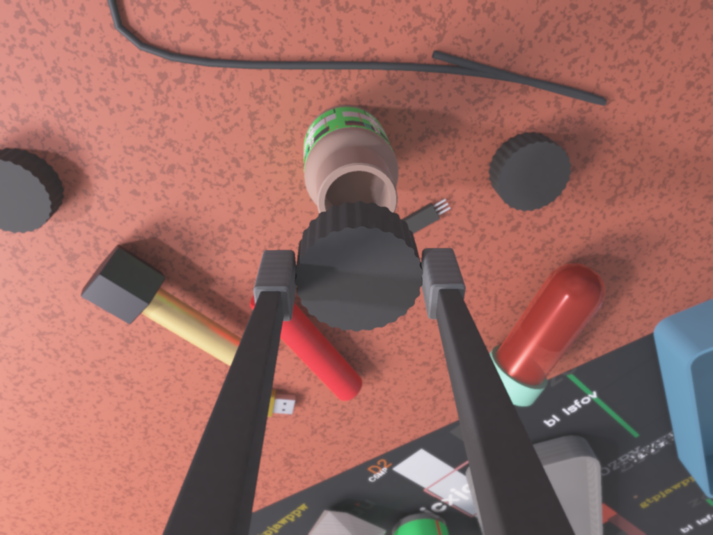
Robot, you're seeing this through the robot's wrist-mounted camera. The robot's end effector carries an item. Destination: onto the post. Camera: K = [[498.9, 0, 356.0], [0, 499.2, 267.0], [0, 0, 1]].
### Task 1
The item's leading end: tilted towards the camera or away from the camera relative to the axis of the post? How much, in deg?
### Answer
1° towards
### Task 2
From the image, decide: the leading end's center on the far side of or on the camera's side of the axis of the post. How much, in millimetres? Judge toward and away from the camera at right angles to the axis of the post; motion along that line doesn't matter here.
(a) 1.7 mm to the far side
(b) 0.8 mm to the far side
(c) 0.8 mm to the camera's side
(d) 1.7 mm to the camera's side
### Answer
d
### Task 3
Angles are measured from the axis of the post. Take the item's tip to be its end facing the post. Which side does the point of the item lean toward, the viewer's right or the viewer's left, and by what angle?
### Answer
The viewer's right, 4°
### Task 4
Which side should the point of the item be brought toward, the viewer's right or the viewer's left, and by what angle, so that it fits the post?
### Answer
The viewer's left, 4°
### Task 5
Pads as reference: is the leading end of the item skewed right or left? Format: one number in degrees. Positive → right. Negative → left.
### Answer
-1
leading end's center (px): (357, 254)
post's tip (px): (357, 202)
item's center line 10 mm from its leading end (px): (358, 274)
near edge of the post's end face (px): (350, 166)
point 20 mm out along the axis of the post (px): (363, 229)
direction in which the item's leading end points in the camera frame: [-0.03, -0.56, 0.83]
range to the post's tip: 17.5 cm
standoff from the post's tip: 37.0 mm
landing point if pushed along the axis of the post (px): (347, 199)
